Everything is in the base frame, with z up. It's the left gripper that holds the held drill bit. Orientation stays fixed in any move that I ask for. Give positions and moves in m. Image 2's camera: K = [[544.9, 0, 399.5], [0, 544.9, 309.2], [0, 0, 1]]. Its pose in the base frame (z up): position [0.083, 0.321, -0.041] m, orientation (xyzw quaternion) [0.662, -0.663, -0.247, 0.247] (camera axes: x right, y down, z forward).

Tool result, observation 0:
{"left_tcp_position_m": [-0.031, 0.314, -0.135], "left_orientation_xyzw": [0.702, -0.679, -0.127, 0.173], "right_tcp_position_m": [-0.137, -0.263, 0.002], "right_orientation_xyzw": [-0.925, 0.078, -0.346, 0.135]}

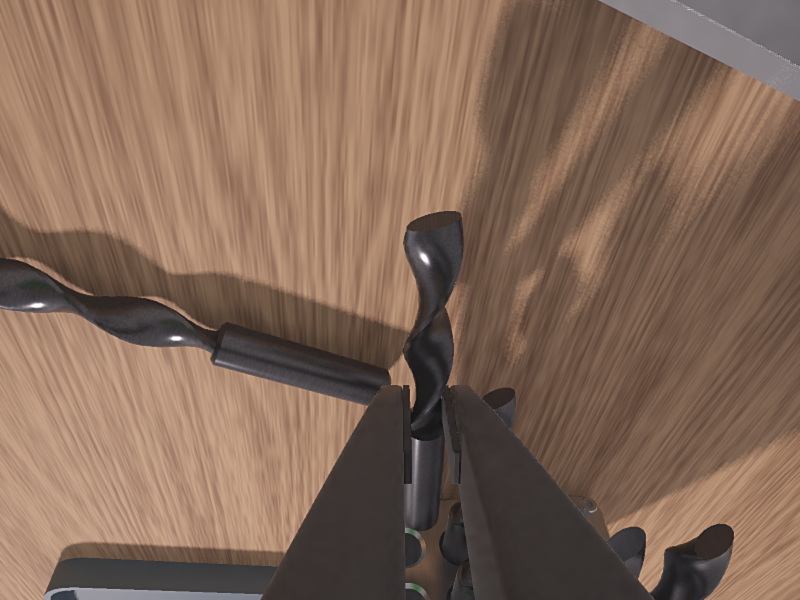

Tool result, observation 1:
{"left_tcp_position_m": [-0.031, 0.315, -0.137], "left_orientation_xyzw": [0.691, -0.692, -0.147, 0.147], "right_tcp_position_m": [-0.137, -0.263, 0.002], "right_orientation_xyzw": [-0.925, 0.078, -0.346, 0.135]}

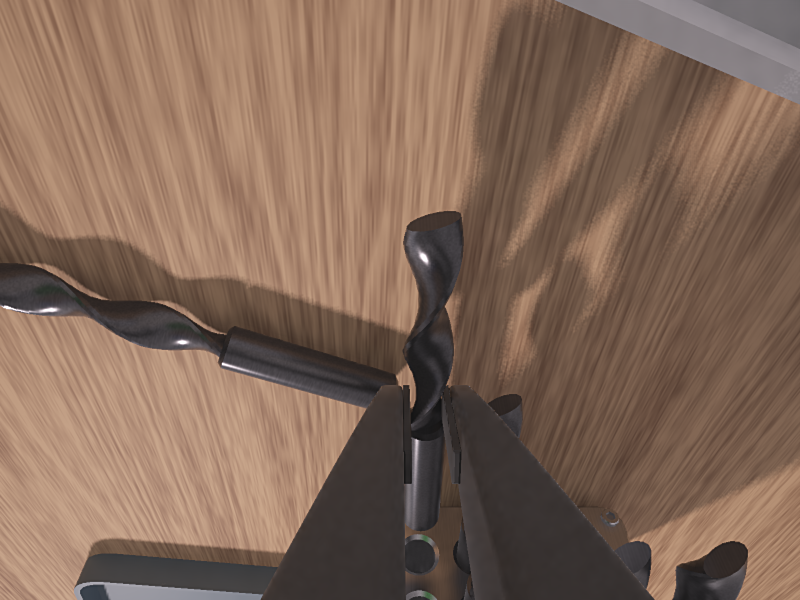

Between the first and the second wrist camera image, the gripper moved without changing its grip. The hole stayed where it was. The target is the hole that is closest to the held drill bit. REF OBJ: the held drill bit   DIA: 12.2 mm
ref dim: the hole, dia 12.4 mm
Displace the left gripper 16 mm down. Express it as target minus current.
[0.000, 0.000, -0.016]
